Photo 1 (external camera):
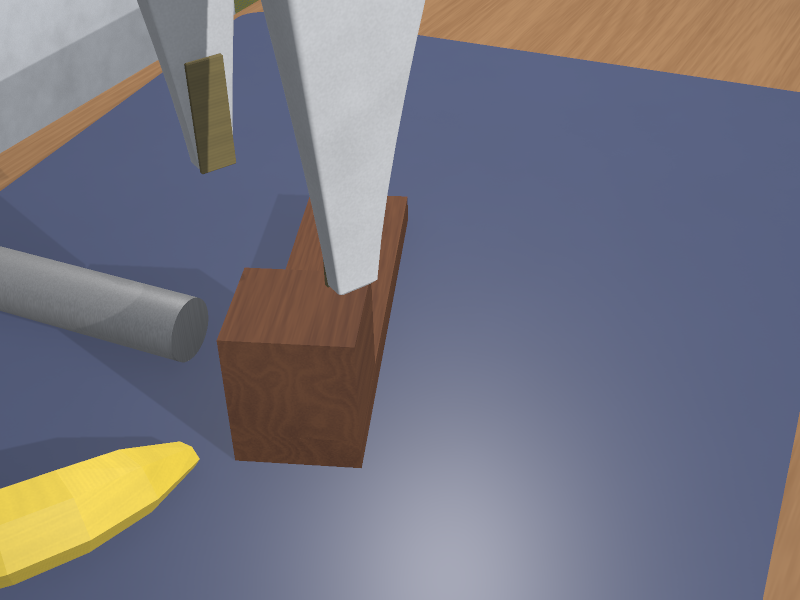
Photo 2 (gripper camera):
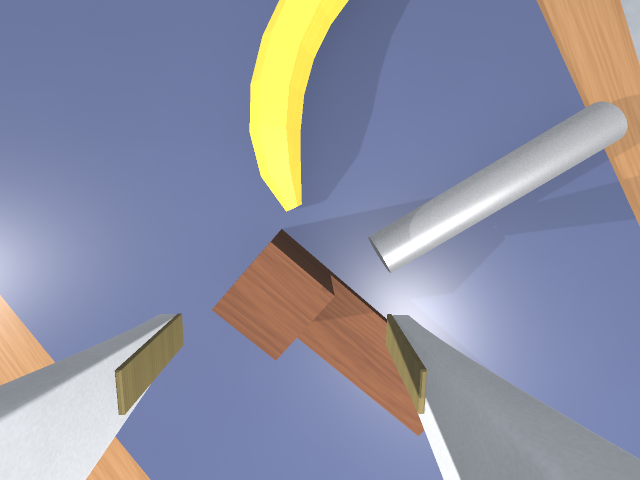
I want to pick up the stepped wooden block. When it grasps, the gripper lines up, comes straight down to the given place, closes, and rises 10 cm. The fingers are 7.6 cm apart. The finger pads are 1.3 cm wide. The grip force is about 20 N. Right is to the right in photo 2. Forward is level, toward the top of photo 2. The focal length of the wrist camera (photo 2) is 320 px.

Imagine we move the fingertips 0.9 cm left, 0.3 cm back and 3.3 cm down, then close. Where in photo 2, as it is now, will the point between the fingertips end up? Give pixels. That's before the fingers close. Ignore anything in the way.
(273, 305)

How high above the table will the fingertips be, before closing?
4.6 cm

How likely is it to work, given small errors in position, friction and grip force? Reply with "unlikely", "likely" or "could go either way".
unlikely
